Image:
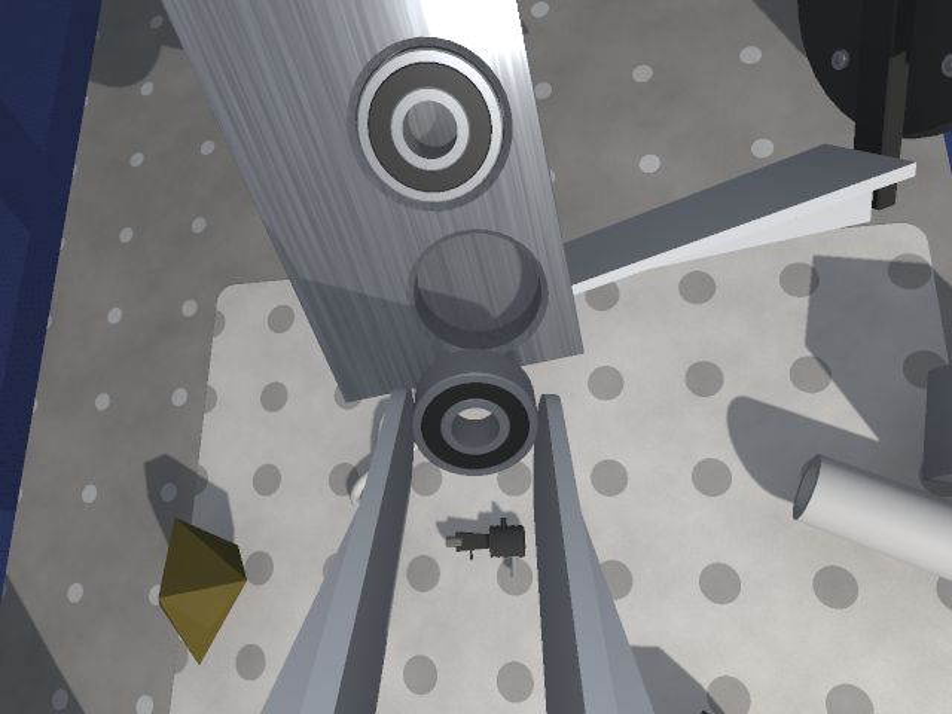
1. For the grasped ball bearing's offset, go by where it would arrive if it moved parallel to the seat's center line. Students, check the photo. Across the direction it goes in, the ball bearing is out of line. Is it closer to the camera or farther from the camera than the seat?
Farther
